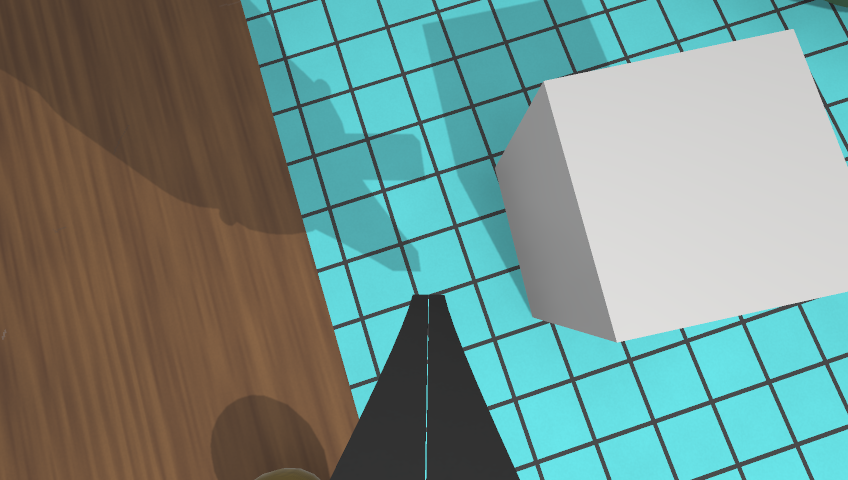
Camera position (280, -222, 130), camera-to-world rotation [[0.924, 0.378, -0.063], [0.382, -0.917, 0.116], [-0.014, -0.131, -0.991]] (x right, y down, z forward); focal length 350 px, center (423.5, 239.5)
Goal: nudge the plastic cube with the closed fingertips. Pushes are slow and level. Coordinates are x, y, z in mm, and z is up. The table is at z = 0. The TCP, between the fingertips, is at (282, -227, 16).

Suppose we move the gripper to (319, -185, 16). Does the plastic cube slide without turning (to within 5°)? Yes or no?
Yes

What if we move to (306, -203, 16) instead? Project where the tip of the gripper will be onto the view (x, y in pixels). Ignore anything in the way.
(526, 260)

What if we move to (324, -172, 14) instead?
(606, 197)
